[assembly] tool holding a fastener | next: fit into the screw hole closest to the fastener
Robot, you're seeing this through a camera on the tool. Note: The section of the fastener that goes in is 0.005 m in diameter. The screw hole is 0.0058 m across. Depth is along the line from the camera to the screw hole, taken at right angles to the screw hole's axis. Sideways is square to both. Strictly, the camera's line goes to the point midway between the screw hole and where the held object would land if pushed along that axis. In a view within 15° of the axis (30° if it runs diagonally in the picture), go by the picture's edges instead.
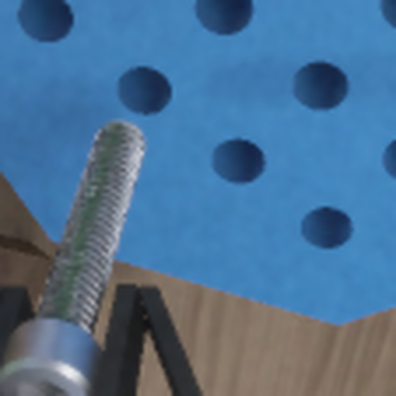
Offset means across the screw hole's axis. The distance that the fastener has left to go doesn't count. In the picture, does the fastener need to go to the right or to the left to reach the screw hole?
It needs to go to the right.
